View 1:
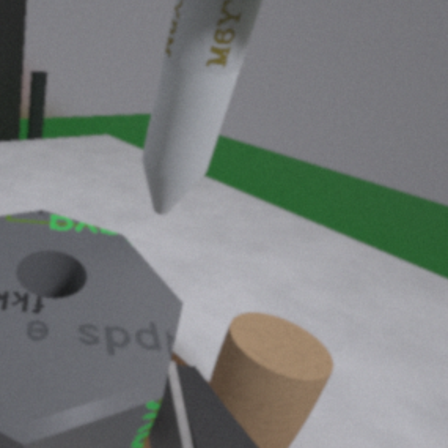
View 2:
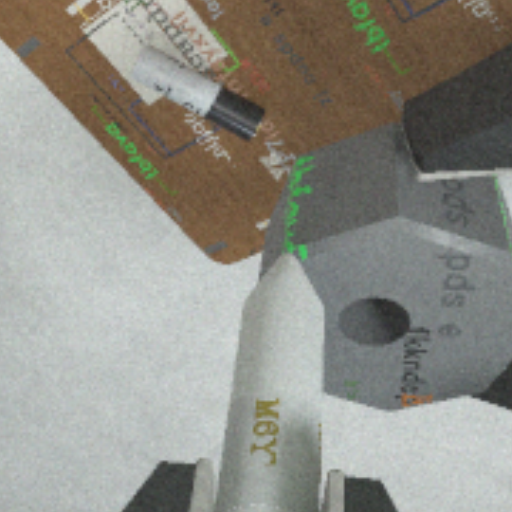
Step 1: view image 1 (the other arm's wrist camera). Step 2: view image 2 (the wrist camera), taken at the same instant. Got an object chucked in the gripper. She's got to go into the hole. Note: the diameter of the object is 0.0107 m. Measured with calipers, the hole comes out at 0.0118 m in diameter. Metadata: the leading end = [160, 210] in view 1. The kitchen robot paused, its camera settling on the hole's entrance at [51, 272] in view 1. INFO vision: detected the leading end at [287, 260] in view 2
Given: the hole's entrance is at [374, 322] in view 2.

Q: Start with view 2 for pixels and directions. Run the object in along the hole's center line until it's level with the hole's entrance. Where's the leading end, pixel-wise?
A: [290, 232]

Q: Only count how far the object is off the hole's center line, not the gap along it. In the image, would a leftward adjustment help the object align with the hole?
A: No

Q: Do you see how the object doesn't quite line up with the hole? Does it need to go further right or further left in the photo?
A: It needs to go further right.

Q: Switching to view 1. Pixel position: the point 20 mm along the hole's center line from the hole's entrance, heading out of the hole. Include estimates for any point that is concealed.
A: [63, 163]

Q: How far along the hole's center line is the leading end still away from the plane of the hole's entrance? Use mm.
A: 6.1 mm

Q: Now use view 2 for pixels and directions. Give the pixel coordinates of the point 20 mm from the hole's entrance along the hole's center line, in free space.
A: [375, 428]

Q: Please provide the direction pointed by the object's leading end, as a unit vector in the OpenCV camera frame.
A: [0.06, -0.66, 0.75]

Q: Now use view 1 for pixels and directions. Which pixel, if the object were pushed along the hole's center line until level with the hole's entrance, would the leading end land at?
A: [153, 237]

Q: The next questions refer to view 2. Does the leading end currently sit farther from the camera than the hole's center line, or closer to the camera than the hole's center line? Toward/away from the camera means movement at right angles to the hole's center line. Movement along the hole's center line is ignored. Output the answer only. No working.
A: closer

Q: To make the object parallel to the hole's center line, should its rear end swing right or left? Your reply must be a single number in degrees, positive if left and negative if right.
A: 1.5

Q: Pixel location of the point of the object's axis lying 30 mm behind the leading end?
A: [272, 450]

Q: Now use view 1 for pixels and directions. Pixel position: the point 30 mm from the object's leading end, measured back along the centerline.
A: [208, 34]

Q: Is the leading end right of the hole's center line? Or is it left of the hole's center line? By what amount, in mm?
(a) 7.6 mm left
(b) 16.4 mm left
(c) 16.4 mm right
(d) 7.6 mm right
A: c

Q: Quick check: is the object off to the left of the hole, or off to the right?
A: It's off to the right.
